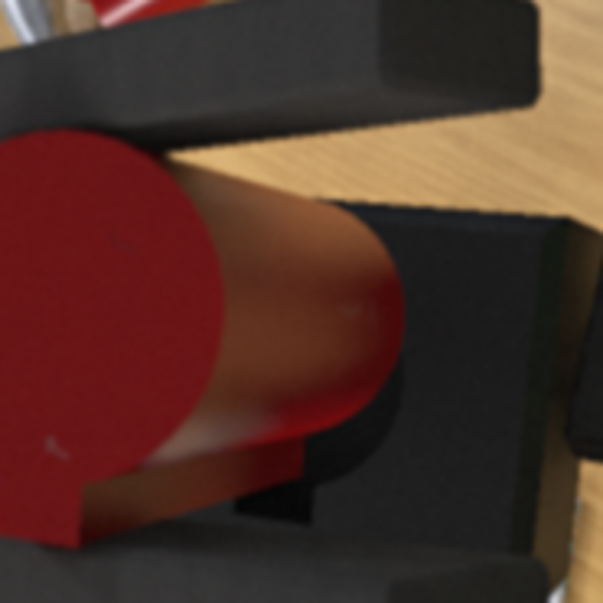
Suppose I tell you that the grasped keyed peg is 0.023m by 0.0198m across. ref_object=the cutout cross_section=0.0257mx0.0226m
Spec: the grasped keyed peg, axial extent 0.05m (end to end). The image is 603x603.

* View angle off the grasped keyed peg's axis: 14.6°
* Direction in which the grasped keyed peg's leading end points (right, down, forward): [0.44, 0.01, 0.90]
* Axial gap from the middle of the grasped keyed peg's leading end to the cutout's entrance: 23 mm
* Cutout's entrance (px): (286, 373)
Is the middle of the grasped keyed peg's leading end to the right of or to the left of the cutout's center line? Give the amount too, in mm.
Right, 6 mm
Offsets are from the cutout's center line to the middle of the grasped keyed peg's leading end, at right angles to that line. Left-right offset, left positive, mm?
-6 mm
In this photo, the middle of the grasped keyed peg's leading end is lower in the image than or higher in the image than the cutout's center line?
Higher
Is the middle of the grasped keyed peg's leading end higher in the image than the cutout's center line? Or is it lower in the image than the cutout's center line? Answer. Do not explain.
Higher
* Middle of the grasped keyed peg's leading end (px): (283, 314)
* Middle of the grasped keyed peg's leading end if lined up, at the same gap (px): (213, 382)
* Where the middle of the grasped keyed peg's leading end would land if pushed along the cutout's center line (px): (347, 314)
